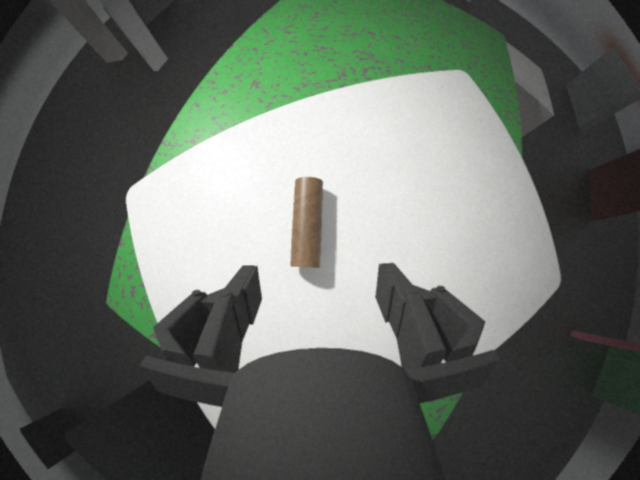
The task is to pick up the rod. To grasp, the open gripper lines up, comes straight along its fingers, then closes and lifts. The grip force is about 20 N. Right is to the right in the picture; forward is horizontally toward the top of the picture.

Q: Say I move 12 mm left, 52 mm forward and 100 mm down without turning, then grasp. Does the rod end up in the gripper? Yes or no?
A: Yes
